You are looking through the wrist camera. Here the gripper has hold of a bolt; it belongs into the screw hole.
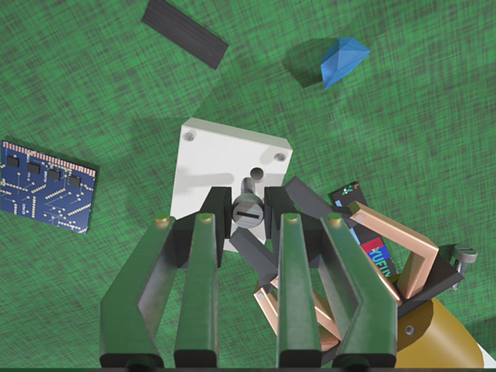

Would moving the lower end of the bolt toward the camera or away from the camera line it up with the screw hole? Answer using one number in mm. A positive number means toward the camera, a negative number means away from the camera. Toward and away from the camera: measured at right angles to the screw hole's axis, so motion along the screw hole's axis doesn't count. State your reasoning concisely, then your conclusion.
Tip at (247, 182), screw hole at (256, 174)
Gap along the axis ≈ 8.7 mm
Pushed straight in, it lands at (247, 177)
Its miss has a component of 2.4 px away from the camera
Scale that way ≈ 1.53 px/mm
Offset = 2.4 / 1.53 = 1.6 mm
So: 1.6
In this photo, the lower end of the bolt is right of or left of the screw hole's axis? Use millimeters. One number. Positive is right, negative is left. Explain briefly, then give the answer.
Tip at (247, 182), screw hole at (256, 174)
Gap along the axis ≈ 8.7 mm
Pushed straight in, it lands at (247, 177)
Its miss has a component of 9.0 px left
Scale that way ≈ 1.64 px/mm
Offset = 9.0 / 1.64 = 5.5 mm
So: -5.5
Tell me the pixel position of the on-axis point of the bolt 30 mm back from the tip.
(247, 206)
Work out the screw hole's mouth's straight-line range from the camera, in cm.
16.3 cm
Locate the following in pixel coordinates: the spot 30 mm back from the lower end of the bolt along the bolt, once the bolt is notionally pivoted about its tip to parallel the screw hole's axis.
(247, 206)
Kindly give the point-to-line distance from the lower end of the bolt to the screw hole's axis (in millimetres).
5.7 mm
